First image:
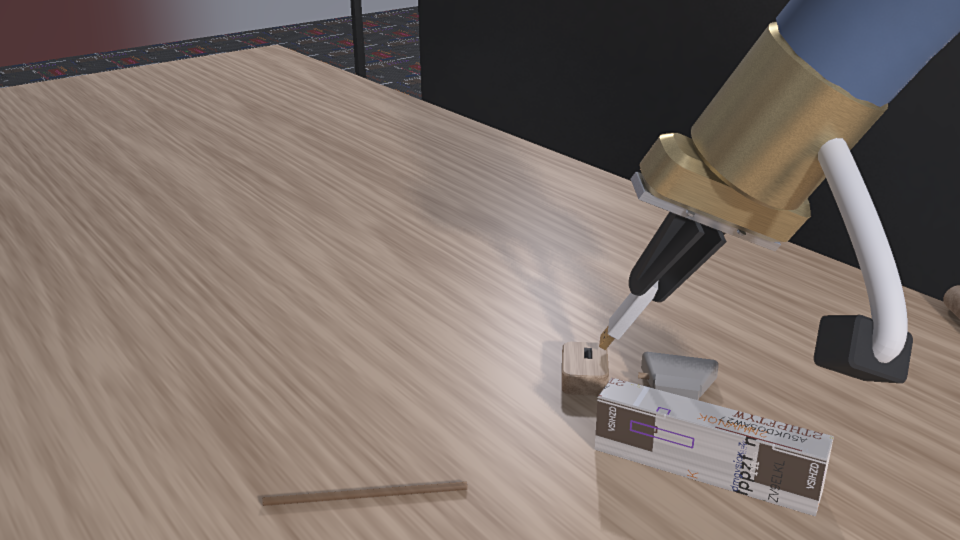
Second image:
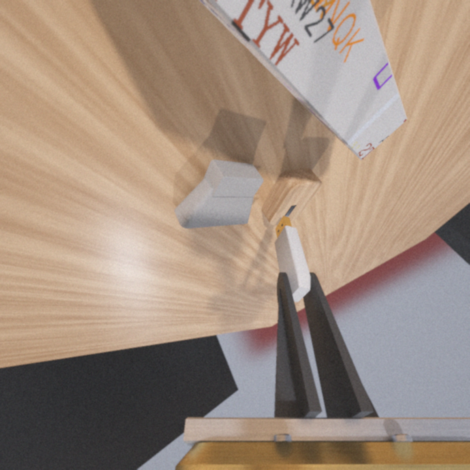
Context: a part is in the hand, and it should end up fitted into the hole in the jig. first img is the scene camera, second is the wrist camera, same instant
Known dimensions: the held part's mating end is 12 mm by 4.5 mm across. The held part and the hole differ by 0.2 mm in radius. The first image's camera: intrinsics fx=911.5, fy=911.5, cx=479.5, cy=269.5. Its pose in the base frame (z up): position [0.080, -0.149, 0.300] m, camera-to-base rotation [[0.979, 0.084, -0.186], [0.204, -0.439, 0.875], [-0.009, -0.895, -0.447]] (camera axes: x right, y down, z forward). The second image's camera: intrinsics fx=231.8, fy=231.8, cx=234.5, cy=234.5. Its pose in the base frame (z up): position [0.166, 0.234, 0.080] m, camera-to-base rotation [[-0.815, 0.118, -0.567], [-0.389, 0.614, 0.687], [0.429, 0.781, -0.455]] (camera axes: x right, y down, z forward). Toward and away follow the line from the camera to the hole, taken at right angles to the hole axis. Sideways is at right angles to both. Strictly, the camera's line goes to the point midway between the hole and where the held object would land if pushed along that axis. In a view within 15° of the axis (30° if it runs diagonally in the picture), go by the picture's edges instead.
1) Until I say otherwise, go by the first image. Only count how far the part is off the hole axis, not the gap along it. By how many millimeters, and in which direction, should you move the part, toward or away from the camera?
3.9 mm toward the camera
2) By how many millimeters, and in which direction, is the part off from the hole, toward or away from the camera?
3.9 mm away from the camera
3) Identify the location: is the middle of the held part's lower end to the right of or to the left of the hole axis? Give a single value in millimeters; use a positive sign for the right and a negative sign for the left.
8.2
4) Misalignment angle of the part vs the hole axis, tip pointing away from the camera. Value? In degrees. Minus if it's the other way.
7.7
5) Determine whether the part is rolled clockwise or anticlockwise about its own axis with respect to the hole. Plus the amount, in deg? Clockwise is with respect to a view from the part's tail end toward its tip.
Clockwise, 3.7 degrees
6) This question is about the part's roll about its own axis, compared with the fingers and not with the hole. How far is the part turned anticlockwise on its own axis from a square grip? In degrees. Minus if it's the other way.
-18.7
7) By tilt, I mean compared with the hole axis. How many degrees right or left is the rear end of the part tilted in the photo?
29.3° right.
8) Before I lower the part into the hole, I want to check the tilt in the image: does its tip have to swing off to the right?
Yes
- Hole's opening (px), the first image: (588, 353)
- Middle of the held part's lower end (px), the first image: (602, 342)
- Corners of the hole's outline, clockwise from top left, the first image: (583, 347), (592, 347), (592, 358), (584, 358)
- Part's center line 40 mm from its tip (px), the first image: (640, 297)
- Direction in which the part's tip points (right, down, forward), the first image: [-0.46, 0.69, 0.55]
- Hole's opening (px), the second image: (289, 211)
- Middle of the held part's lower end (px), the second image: (282, 223)
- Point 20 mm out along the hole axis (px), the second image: (306, 235)
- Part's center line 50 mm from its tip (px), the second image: (297, 288)
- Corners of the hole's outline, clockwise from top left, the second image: (291, 205), (296, 204), (288, 217), (282, 218)
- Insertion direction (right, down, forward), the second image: [-0.43, -0.78, 0.45]
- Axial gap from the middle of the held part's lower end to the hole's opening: 5.5 mm
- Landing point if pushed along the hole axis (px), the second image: (277, 216)
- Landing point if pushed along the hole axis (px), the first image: (602, 350)
